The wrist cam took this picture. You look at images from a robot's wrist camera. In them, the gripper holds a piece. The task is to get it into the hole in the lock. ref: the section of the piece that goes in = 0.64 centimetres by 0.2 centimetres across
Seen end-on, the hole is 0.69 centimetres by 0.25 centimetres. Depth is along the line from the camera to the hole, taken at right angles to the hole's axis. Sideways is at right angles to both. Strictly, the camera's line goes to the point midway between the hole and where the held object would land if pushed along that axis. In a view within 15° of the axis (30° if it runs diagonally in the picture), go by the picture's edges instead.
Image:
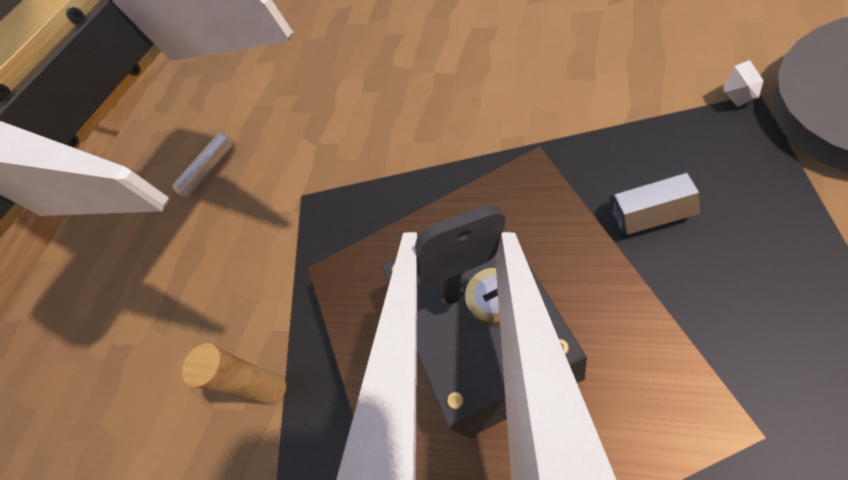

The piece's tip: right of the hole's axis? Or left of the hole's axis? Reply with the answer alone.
Left
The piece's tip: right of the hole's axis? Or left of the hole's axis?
Left
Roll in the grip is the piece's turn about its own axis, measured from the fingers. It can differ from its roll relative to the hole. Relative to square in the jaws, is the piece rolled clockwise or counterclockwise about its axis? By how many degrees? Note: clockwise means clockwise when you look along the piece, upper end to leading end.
24 deg counterclockwise
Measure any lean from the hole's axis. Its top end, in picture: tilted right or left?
right
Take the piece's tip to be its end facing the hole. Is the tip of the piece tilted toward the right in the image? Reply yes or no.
no
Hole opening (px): (493, 294)
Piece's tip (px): (453, 300)
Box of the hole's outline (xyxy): [482, 285, 505, 302]
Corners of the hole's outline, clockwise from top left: (482, 295), (501, 285), (505, 292), (485, 302)
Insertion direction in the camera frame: [0.27, 0.46, 0.84]
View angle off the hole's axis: 22 deg
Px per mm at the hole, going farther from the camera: 3.0
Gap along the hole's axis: 5 mm
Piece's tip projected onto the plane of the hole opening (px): (456, 305)
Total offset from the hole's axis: 12 mm
